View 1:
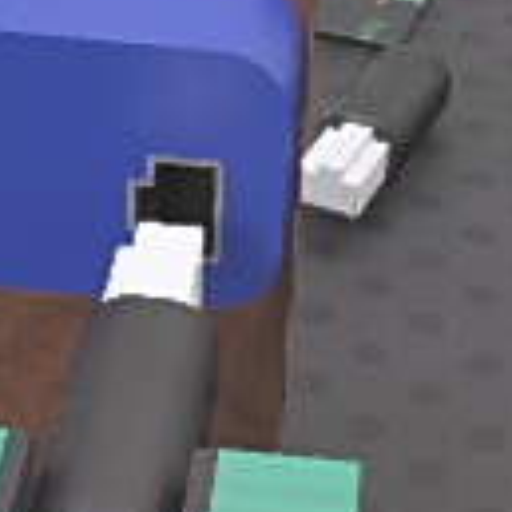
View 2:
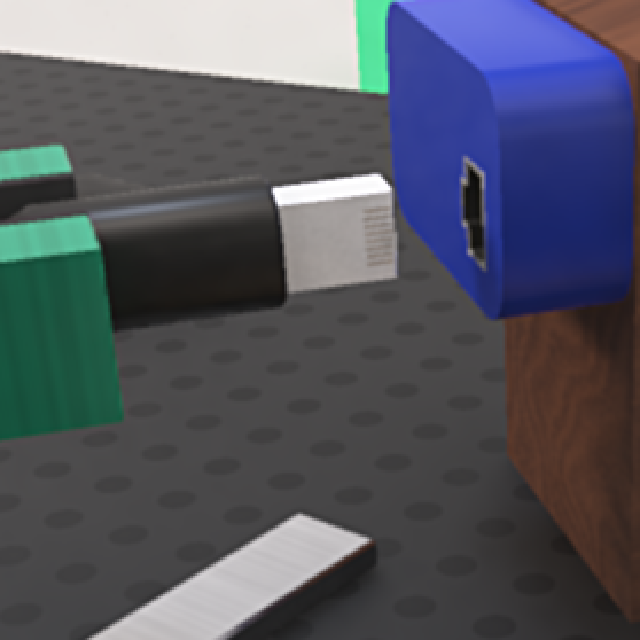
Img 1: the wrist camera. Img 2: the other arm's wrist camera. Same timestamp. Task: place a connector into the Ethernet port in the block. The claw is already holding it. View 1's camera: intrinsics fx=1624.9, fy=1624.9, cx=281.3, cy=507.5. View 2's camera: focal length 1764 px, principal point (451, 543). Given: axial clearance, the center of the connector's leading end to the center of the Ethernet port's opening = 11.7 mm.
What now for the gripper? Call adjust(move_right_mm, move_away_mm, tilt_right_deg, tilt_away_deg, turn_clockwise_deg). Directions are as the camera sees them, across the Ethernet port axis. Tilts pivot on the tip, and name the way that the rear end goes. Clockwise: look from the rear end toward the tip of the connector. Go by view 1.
adjust(0.0, 0.0, 0, 0, 0)
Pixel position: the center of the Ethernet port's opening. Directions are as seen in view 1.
(184, 210)
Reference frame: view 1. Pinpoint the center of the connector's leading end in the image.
(170, 270)
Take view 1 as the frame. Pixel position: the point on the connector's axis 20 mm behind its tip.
(144, 388)
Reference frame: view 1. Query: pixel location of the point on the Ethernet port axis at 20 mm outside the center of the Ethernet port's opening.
(160, 317)
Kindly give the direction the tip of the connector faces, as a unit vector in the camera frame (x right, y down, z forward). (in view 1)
[0.08, -0.68, 0.73]
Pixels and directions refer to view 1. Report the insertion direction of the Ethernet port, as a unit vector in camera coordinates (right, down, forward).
[0.08, -0.68, 0.73]
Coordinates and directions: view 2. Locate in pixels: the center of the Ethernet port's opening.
(475, 214)
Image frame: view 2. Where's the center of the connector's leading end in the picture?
(389, 225)
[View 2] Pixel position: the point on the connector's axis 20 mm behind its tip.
(236, 246)
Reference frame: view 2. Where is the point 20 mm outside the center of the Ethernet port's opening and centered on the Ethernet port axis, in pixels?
(326, 234)
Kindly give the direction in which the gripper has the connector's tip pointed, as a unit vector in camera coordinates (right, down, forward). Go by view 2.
[0.96, -0.17, 0.23]
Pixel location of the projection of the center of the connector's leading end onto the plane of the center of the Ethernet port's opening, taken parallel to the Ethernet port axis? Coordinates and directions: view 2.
(475, 214)
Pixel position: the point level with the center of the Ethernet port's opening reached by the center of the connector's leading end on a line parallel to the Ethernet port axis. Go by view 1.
(184, 210)
